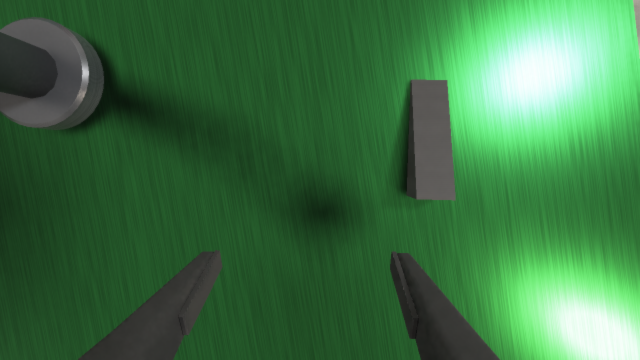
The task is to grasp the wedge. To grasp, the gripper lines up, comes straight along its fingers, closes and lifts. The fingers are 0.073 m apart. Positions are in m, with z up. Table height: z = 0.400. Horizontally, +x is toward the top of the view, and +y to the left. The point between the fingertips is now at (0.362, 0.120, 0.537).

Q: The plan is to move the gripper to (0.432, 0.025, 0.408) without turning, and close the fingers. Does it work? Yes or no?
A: Yes

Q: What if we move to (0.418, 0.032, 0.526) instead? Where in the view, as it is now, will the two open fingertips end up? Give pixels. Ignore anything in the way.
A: (419, 129) and (584, 129)

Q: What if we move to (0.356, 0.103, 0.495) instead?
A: (277, 247) and (406, 248)

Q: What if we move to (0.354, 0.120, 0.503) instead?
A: (243, 252) and (377, 253)

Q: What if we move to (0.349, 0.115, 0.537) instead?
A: (234, 286) and (402, 287)
